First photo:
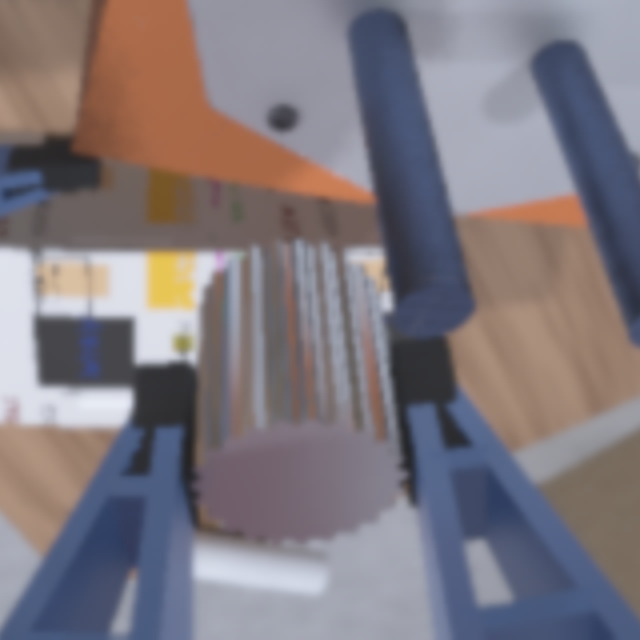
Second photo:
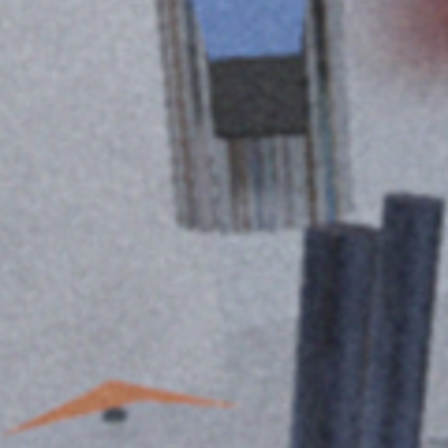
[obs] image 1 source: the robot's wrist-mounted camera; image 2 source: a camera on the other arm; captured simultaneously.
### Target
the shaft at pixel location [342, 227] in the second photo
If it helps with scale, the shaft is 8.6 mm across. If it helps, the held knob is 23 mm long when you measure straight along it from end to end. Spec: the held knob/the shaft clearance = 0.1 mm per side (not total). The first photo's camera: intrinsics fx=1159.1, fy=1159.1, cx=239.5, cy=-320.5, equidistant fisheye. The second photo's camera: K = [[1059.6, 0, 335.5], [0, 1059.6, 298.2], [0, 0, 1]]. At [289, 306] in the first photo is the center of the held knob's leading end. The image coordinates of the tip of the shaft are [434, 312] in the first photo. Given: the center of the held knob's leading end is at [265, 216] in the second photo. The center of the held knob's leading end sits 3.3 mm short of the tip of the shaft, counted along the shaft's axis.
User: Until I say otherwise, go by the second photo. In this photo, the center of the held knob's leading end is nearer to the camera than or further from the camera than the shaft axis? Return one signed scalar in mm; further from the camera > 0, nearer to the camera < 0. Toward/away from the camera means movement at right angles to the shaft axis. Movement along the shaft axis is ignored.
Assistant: -14

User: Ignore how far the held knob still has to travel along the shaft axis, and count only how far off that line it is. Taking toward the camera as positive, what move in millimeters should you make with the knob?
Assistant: -14 mm

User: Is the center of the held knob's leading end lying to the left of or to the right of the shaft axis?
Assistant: left

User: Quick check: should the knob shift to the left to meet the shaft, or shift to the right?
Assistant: It should shift to the right.

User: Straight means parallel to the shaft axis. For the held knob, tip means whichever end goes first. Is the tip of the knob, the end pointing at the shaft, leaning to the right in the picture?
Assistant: Yes

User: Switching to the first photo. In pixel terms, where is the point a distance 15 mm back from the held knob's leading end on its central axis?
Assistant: [295, 416]

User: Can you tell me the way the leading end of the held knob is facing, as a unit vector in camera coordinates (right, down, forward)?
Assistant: [0.00, -0.19, 0.98]

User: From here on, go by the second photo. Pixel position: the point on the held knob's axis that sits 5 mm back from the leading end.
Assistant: [261, 165]

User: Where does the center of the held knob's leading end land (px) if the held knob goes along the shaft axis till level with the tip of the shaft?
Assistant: [263, 249]

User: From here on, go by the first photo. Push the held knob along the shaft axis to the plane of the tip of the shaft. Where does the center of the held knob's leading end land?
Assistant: [287, 281]

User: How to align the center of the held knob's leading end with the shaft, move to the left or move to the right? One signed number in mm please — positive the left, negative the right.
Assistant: -14
